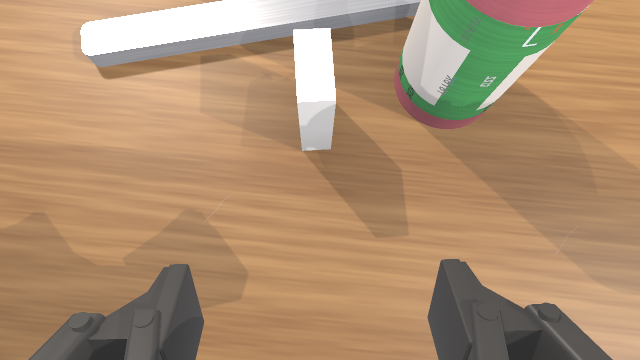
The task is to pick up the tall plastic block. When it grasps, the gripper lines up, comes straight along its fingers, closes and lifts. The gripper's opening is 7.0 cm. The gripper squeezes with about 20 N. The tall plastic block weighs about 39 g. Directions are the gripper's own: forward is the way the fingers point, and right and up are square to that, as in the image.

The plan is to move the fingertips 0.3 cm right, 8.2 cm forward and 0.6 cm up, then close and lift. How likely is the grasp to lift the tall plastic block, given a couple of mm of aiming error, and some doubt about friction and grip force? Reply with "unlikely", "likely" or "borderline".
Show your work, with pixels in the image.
Open fingertips: [241, 137] and [398, 135]
Their height above the table: 6.4 cm
Way in: clear.
Between the pads: nothing. They close 0.8 cm short of it.
Answer: unlikely

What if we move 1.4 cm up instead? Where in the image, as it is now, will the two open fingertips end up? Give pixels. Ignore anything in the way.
[188, 261] and [440, 256]

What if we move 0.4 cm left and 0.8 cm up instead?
[179, 276] and [424, 272]

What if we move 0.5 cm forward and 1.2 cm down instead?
[207, 305] and [423, 300]

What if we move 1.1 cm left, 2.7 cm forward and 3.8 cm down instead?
[201, 302] and [375, 298]
